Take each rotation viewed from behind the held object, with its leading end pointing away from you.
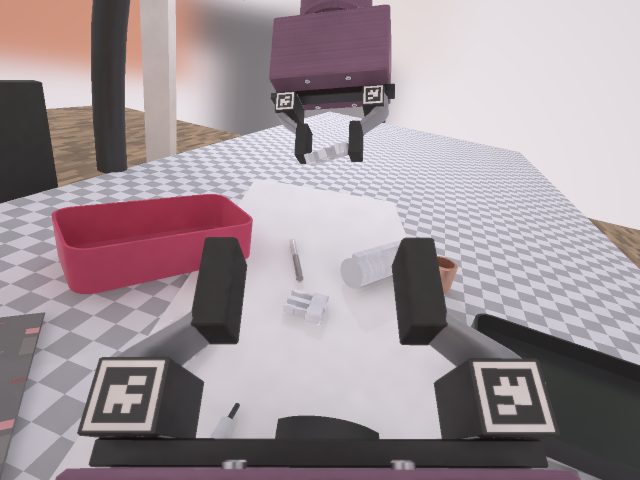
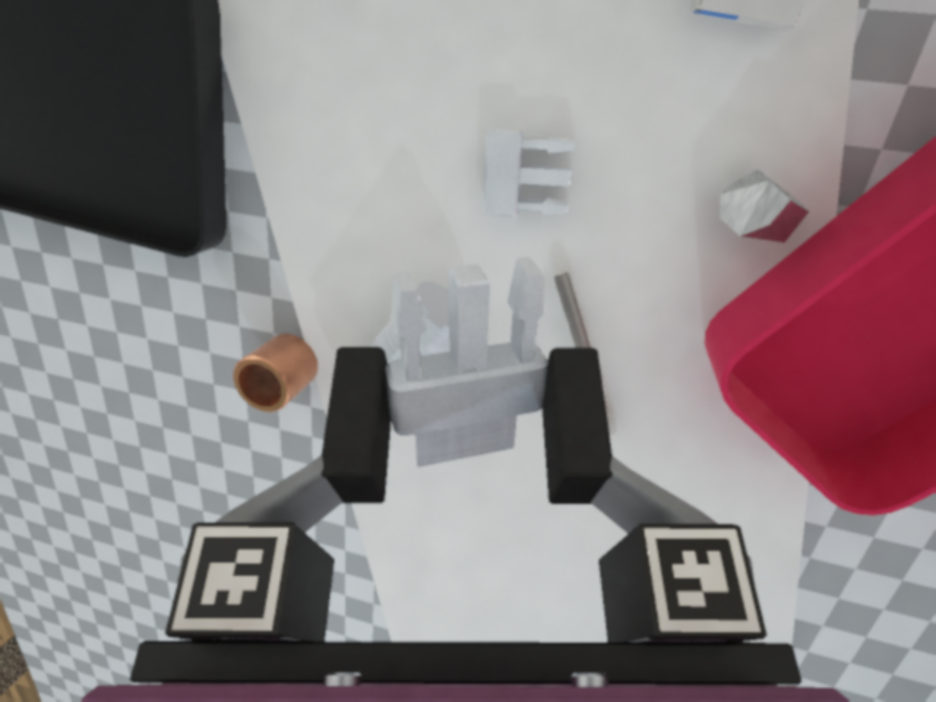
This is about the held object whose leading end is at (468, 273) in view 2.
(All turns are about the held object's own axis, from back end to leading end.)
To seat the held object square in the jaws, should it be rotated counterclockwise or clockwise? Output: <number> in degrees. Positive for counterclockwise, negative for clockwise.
15
